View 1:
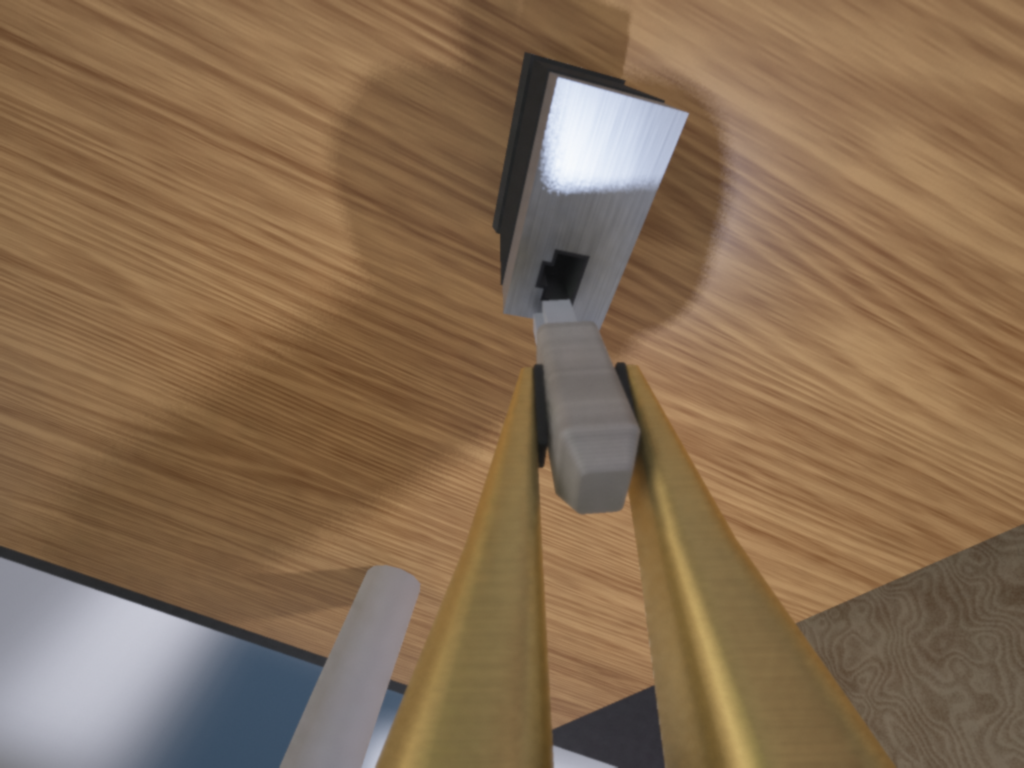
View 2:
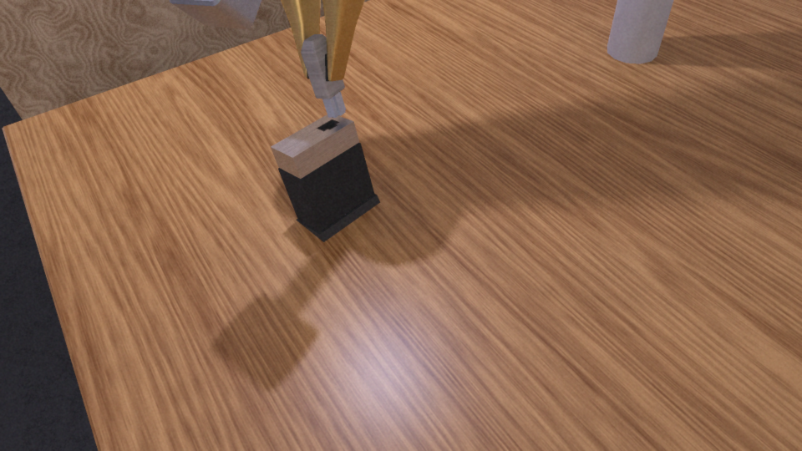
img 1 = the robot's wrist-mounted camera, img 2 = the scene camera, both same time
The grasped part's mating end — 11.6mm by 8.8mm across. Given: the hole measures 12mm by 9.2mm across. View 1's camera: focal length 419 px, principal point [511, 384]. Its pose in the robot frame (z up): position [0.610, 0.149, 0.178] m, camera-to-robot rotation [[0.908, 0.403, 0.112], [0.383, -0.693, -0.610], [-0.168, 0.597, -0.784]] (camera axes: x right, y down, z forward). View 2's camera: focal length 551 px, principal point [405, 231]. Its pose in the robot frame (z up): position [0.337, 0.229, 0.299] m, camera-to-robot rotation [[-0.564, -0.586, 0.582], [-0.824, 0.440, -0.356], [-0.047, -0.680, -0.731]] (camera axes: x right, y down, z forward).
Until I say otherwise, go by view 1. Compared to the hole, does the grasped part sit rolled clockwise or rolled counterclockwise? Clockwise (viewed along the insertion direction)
counterclockwise
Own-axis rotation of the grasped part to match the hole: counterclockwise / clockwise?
clockwise
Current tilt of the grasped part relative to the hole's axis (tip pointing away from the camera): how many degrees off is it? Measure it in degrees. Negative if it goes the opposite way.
-1.2
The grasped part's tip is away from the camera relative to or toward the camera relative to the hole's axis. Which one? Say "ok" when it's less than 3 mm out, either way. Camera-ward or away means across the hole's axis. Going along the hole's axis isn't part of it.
away
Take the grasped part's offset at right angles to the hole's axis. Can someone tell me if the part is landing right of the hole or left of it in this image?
It's landing left of it.
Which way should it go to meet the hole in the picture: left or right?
Right
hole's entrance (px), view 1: [564, 279]
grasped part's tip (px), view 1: [554, 320]
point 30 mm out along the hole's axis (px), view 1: [583, 348]
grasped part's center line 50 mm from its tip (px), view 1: [600, 483]
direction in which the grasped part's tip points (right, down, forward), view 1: [-0.07, -0.65, 0.76]
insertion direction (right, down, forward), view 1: [-0.03, -0.64, 0.77]
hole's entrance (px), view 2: [327, 125]
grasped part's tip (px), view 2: [337, 113]
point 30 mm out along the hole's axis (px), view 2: [315, 83]
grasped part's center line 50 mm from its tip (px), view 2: [314, 40]
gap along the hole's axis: 4 mm
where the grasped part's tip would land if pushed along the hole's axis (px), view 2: [338, 119]
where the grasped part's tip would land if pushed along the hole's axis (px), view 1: [553, 312]
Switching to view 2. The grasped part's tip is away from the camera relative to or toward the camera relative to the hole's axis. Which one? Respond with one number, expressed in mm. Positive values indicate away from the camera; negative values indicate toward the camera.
5
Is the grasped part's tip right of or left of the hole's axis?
right
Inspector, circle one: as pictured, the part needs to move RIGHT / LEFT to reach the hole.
Left
